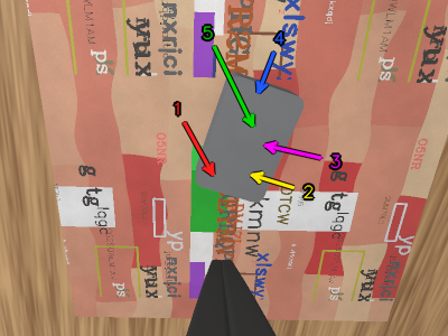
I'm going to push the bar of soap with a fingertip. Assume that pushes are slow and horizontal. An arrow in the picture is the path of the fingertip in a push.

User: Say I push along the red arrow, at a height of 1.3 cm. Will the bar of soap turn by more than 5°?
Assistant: Yes

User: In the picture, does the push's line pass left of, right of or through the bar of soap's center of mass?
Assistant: Left of it

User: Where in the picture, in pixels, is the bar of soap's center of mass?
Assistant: [245, 139]

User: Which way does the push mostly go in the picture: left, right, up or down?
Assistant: down
